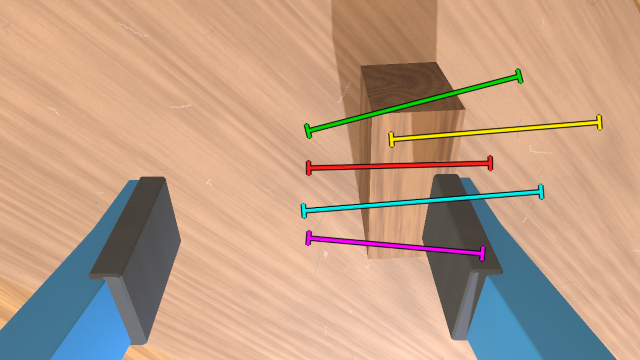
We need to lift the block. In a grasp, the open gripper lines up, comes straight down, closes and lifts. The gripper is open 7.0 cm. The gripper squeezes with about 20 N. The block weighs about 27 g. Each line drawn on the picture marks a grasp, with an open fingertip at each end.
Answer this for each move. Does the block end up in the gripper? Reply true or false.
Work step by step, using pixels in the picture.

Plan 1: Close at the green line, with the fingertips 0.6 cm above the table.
Open fingertips: (307, 130) and (519, 76)
Way in: clear.
The fingers overlap it by 2.7 cm from their tips.
Width at the pads: 2.9 cm
Once gripped, the pads press on it head-on.
Weight: about 27 g
Center of mass: (401, 162), 1.5 cm horizontally from the middle of where it's gripped
The pads can hold that.
Answer: true
